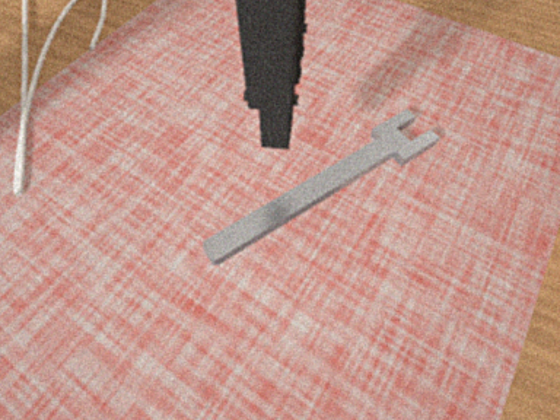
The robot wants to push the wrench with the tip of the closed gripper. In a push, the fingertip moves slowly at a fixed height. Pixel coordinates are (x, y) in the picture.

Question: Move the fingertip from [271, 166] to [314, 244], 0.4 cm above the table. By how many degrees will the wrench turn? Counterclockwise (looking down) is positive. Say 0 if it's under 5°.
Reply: 30
